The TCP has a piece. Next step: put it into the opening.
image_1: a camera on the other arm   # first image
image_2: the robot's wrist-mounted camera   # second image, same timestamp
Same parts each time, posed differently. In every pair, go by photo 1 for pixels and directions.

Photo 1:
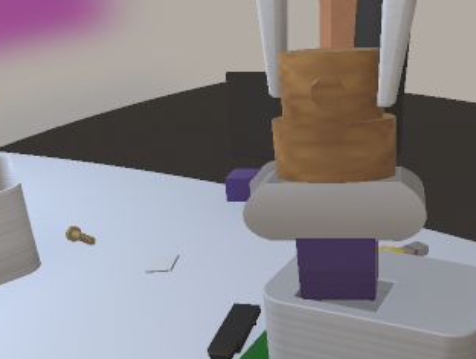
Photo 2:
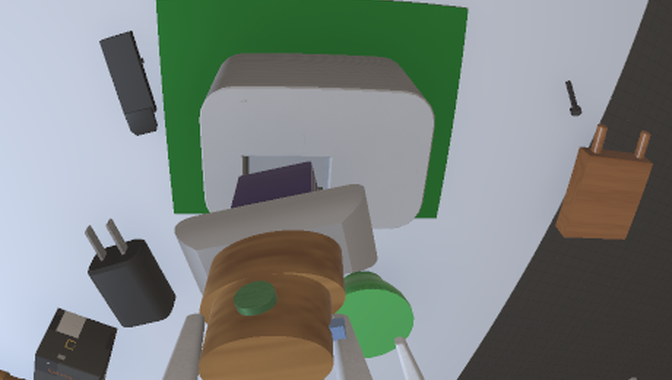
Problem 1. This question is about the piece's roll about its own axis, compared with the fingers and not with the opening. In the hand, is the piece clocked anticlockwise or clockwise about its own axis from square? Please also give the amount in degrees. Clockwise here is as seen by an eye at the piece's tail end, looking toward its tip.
Anticlockwise, 15.4°
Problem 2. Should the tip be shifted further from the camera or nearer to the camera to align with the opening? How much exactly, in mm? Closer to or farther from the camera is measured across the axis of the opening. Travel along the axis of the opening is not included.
Further, 0.5 mm
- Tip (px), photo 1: (341, 287)
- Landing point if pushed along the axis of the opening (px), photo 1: (341, 289)

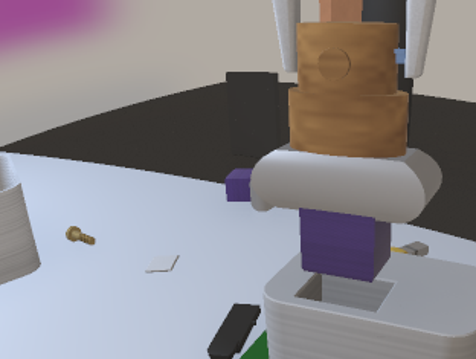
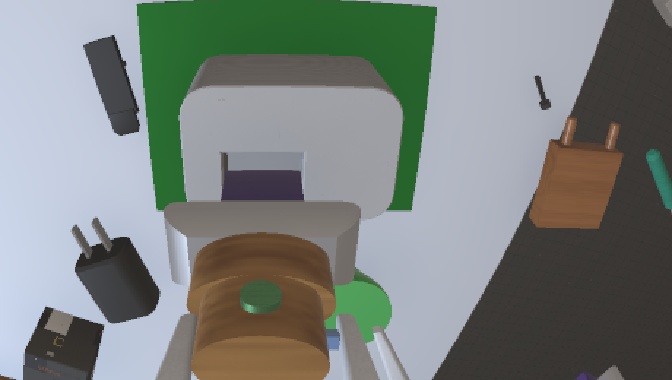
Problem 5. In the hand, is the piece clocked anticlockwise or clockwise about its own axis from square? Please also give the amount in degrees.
0.0°
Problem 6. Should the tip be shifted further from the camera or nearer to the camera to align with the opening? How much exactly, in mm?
0.0 mm
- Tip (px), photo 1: (346, 265)
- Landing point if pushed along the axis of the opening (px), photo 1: (346, 288)

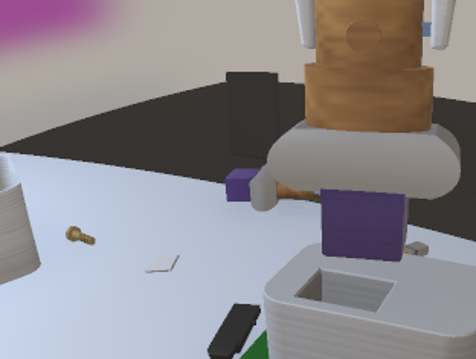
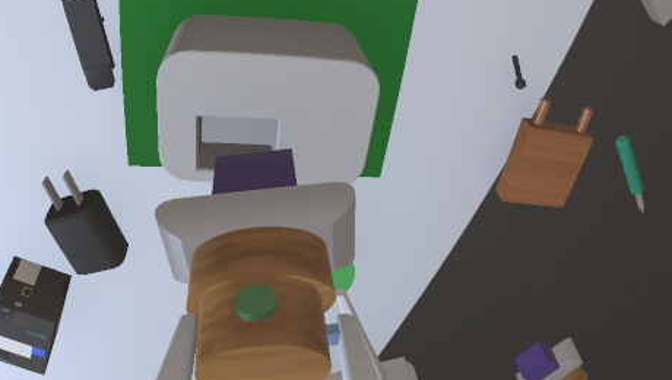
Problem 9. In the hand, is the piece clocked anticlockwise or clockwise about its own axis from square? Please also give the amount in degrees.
Anticlockwise, 5.9°
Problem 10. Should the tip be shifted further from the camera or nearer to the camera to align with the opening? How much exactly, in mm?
Further, 3.6 mm
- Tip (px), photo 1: (365, 247)
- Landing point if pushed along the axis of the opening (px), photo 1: (365, 293)

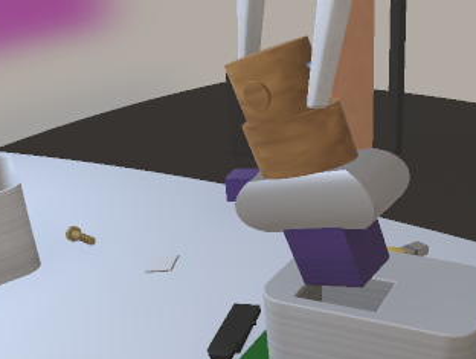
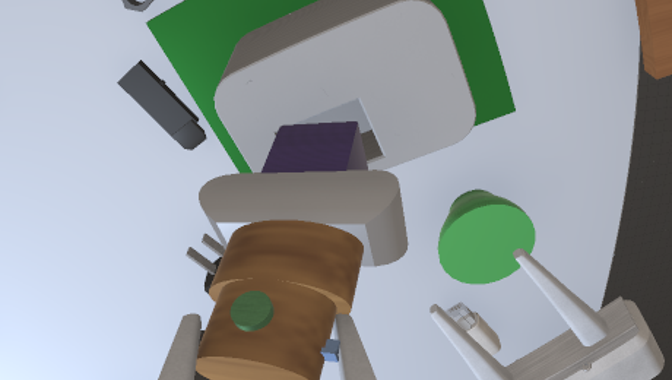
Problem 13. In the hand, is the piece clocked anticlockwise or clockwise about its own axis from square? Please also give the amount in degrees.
Anticlockwise, 17.7°
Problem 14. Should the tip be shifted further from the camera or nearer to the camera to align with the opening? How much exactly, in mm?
Nearer, 3.1 mm
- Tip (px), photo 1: (347, 272)
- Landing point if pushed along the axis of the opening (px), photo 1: (347, 284)

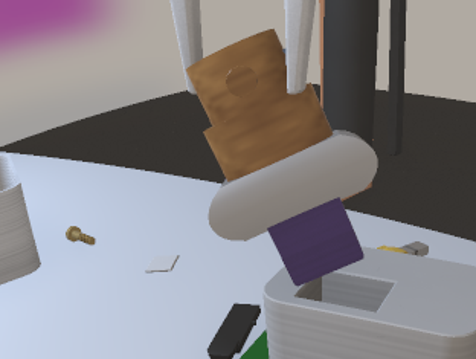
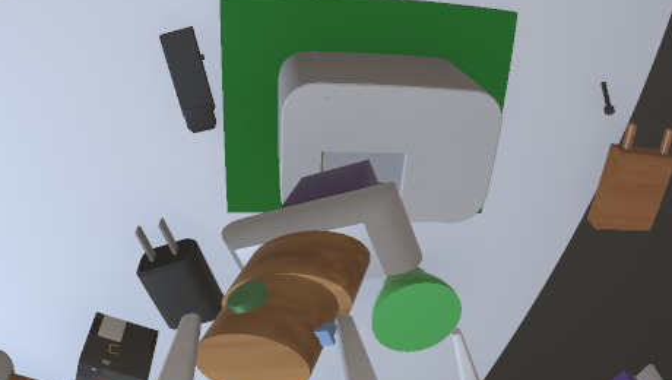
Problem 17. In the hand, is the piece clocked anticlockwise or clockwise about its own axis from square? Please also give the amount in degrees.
Anticlockwise, 28.1°
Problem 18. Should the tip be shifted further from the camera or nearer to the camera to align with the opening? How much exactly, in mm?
Nearer, 3.4 mm
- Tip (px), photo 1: (328, 264)
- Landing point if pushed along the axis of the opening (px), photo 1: (329, 283)

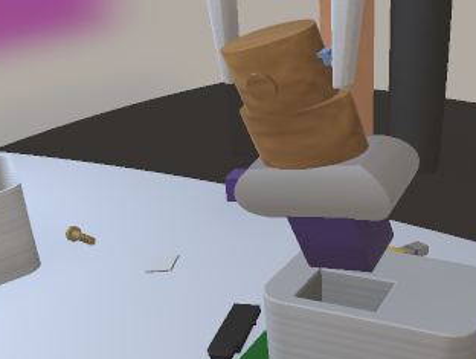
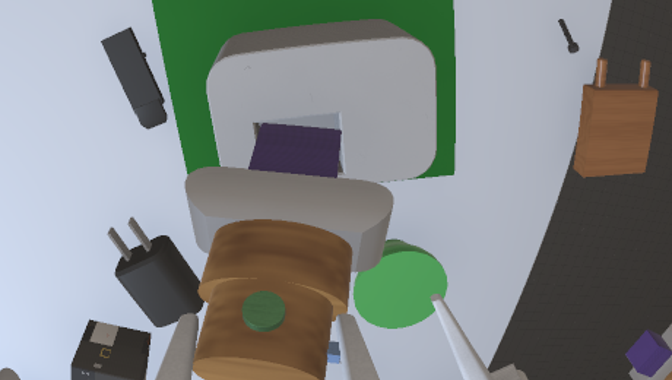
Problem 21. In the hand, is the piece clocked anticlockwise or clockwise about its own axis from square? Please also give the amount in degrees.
Anticlockwise, 1.6°
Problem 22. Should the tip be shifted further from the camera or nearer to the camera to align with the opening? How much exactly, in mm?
Nearer, 4.7 mm
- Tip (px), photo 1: (352, 252)
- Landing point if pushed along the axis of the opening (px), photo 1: (351, 282)
